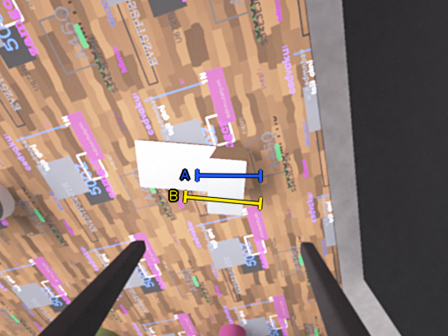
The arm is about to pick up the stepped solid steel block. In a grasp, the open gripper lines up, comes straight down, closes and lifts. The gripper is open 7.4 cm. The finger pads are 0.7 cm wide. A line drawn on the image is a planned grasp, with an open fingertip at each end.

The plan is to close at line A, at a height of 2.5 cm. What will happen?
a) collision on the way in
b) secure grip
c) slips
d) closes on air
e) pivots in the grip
b
